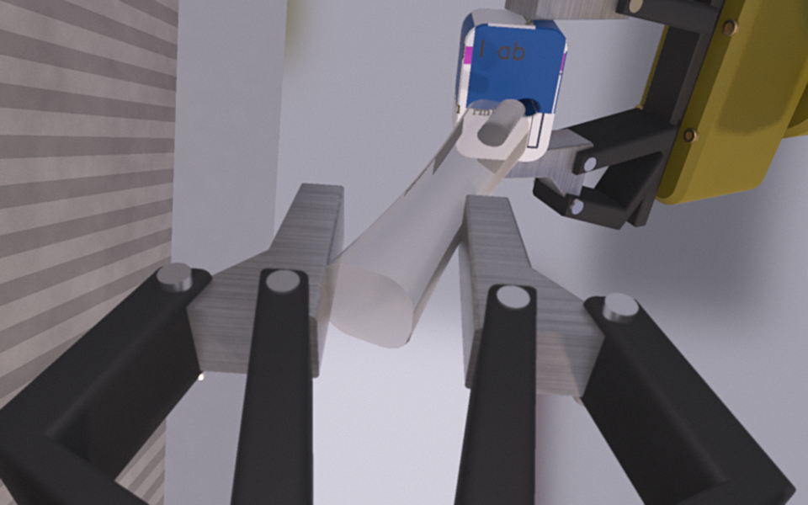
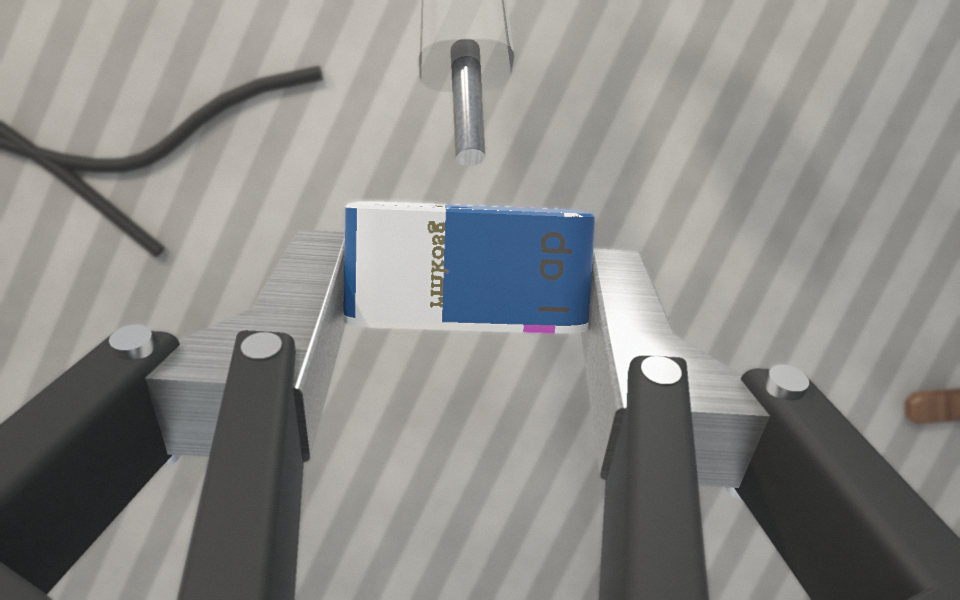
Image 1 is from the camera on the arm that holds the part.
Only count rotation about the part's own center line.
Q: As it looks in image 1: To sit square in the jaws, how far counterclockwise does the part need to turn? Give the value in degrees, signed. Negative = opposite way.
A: -1
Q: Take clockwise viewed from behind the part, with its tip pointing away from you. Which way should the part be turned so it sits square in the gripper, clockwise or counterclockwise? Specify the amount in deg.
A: Clockwise, 1°
